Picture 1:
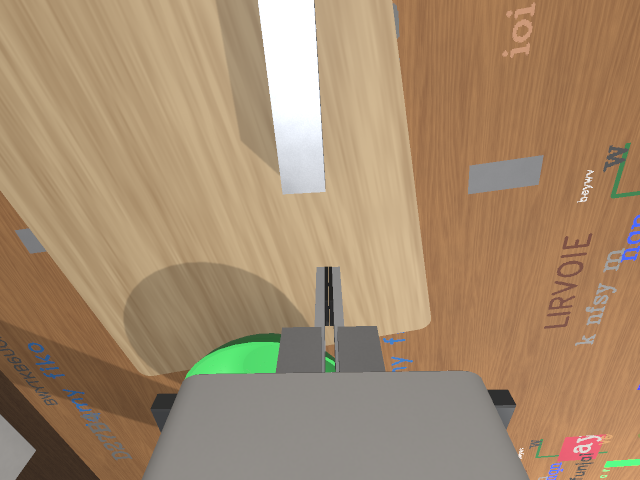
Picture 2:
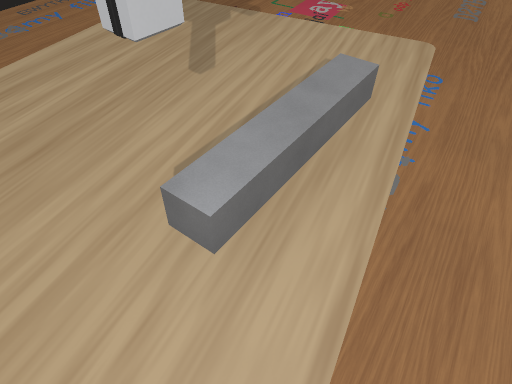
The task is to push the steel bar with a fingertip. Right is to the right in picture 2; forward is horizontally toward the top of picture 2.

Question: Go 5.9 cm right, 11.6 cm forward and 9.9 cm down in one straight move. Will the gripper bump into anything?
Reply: Yes.
